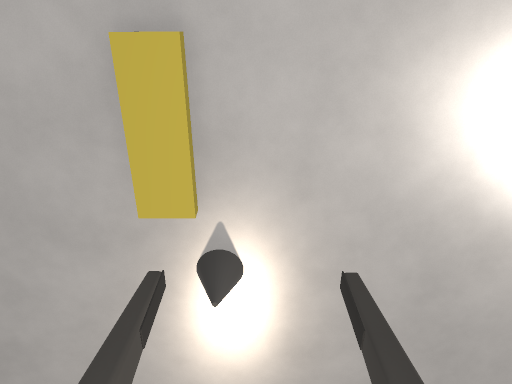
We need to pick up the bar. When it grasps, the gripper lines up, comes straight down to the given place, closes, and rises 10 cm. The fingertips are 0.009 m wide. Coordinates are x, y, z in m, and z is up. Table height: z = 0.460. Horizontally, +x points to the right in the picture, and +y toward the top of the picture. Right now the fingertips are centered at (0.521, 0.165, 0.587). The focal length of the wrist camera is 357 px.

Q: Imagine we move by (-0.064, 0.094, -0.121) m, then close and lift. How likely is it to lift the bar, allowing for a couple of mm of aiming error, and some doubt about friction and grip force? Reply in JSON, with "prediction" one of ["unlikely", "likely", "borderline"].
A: {"prediction": "likely"}

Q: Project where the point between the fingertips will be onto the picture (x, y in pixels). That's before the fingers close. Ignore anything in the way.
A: (155, 43)

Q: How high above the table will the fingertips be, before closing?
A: 0.006 m

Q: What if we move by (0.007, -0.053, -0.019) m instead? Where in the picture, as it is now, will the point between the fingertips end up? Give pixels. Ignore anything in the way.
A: (266, 333)

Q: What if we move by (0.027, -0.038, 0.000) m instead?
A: (307, 340)

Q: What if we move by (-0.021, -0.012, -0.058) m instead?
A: (218, 234)

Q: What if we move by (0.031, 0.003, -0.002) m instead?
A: (320, 270)
